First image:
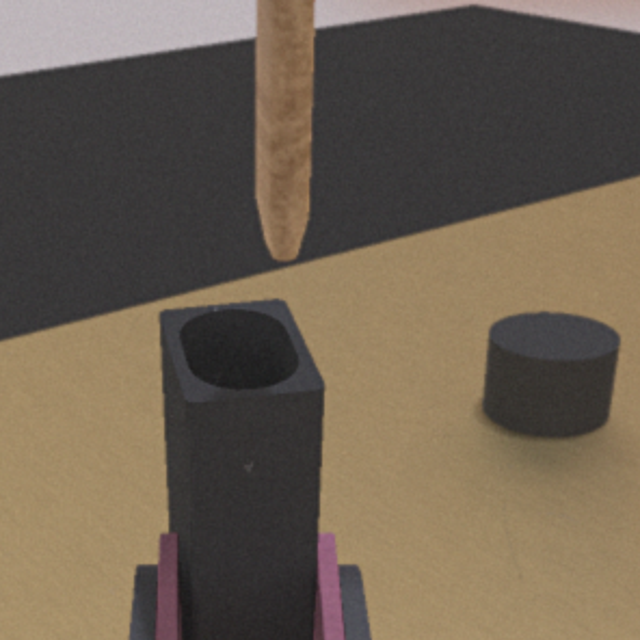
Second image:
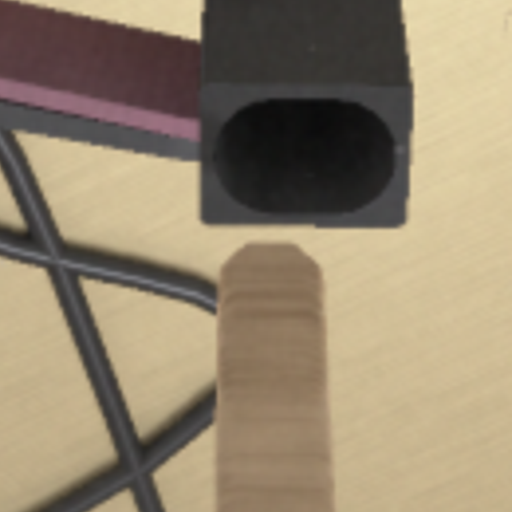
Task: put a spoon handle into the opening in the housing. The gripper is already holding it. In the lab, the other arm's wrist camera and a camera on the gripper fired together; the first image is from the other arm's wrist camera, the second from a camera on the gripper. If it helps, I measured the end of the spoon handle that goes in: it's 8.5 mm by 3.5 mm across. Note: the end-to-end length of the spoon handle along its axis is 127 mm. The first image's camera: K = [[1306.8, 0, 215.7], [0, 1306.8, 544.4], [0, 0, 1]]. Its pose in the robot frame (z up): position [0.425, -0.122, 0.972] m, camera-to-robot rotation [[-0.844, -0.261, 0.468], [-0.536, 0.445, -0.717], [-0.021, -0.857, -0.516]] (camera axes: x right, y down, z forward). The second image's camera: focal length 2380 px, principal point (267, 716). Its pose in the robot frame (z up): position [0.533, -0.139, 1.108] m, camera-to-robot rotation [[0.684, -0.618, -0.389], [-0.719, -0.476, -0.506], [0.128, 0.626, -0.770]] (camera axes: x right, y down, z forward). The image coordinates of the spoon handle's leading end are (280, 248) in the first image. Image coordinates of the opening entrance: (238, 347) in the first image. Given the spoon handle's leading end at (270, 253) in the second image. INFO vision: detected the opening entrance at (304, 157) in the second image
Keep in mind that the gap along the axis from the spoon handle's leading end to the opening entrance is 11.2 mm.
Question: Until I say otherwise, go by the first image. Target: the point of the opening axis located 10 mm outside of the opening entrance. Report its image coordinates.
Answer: (237, 249)
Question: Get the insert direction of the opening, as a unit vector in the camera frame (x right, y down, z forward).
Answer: [0.01, 0.79, 0.62]
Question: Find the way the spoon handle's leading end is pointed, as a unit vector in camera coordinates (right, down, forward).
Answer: [0.01, 0.79, 0.62]
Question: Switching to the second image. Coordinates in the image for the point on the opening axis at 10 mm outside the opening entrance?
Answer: (307, 210)
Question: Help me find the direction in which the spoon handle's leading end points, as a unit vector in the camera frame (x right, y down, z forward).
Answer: [-0.01, -0.62, 0.79]
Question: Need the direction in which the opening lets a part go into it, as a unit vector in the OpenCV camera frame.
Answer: [-0.01, -0.62, 0.79]
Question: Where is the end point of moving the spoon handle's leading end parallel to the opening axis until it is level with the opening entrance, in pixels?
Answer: (269, 192)
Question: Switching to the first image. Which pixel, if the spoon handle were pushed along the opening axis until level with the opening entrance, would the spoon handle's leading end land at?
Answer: (278, 359)
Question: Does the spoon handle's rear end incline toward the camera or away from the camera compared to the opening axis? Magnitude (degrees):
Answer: 0°
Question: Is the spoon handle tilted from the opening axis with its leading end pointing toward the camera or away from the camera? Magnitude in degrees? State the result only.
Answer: 0°
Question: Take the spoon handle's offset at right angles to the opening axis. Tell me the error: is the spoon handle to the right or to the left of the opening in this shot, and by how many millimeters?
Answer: To the right, 4 millimeters
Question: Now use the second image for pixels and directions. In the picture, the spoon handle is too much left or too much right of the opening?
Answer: Too much left
